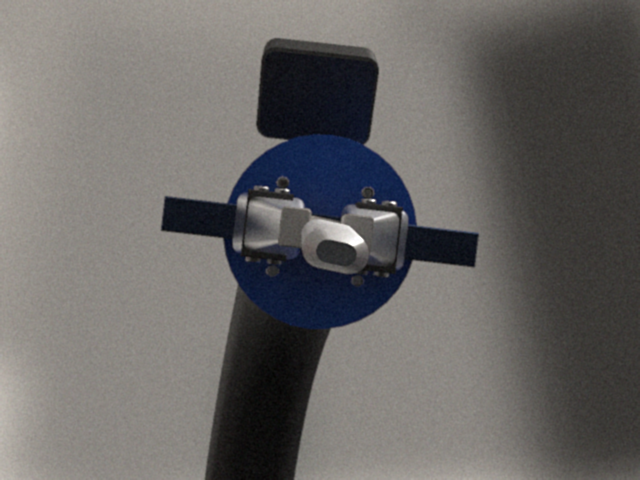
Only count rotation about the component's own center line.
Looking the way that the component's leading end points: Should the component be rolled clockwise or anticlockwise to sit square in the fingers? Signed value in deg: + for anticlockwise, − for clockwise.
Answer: -5.4
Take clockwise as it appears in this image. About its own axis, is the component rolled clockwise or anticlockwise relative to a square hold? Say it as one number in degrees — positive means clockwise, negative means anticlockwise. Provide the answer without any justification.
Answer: 5.4
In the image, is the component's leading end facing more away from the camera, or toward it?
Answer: Toward
